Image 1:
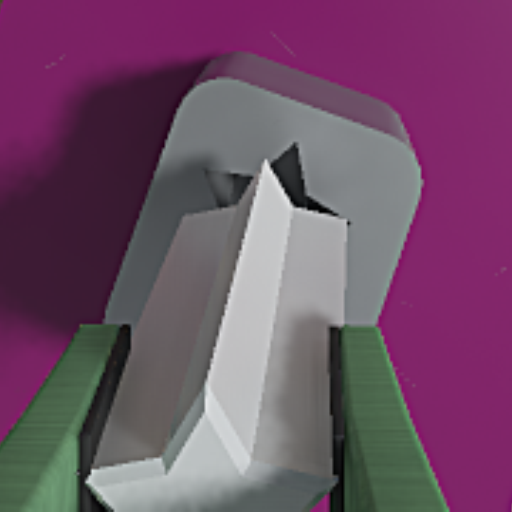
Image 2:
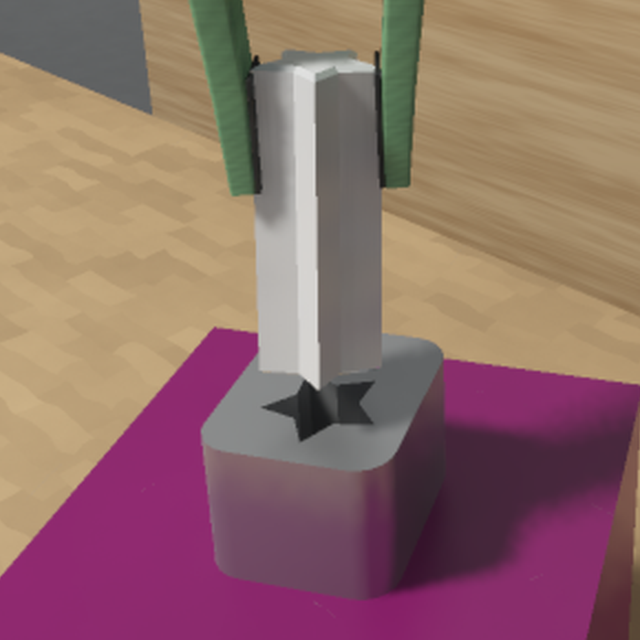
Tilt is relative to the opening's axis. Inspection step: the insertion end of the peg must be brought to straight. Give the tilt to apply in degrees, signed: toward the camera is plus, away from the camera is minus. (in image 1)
-6°

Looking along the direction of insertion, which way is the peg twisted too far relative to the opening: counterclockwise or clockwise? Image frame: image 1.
counterclockwise

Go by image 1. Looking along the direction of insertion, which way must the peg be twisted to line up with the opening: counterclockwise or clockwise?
clockwise
